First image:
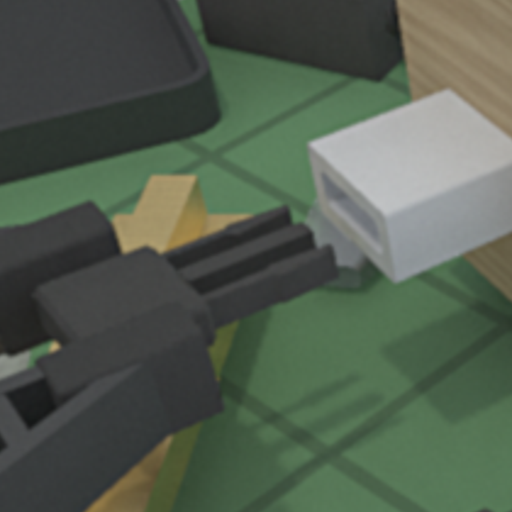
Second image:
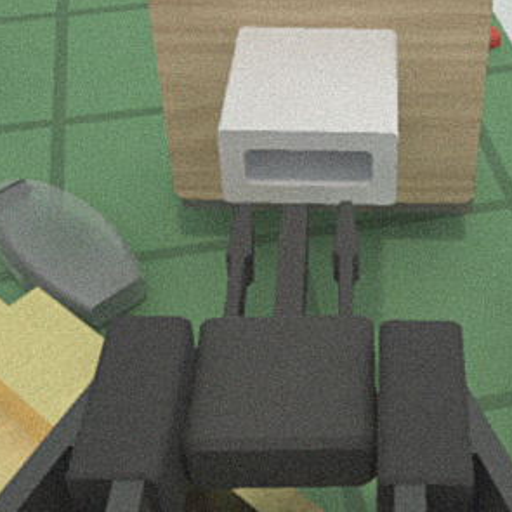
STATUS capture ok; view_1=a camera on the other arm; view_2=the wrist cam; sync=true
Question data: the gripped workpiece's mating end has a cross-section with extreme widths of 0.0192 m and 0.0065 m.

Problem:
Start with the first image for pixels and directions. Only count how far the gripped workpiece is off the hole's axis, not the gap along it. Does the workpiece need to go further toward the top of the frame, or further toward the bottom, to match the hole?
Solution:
Further toward the top
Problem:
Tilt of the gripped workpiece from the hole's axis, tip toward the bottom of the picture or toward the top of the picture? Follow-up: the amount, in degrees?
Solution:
down, 0.6 degrees
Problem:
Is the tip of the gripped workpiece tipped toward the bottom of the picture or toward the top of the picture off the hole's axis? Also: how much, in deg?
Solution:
down, 0.6 degrees
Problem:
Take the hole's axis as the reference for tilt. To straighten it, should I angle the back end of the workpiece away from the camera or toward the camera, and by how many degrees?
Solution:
Away from the camera, 2.3 degrees
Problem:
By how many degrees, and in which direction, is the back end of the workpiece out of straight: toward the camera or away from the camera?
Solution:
2.3°, toward the camera
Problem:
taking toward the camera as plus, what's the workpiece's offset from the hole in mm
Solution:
-3.4 mm
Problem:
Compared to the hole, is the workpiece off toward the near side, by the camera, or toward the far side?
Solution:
Toward the far side, 3.4 mm.
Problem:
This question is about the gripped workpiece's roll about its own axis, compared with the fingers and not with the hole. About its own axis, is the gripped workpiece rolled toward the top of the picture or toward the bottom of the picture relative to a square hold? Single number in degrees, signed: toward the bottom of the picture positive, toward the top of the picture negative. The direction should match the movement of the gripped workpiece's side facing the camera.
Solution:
-1.2
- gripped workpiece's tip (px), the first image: [312, 240]
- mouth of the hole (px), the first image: [351, 212]
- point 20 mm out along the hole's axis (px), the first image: [245, 256]
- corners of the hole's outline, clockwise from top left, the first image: [320, 168], [376, 222], [383, 257], [327, 203]
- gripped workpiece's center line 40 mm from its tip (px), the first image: [90, 330]
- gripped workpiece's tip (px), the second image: [296, 217]
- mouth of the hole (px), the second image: [308, 168]
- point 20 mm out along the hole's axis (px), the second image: [300, 260]
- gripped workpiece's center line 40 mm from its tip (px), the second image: [281, 437]
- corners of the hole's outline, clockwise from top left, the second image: [242, 148], [373, 151], [372, 186], [245, 184]
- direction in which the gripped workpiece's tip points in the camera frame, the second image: [-0.02, -0.58, 0.81]
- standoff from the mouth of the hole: 7.4 mm
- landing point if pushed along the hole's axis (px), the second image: [299, 184]
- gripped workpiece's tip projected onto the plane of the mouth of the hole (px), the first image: [350, 224]
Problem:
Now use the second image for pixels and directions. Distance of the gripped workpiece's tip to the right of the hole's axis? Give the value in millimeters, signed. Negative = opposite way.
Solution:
-1.2
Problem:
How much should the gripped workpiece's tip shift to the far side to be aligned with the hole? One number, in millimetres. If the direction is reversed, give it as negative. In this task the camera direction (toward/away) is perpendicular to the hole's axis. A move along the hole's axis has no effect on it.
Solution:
-3.7
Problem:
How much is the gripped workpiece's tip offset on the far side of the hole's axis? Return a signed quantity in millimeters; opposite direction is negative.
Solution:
3.7
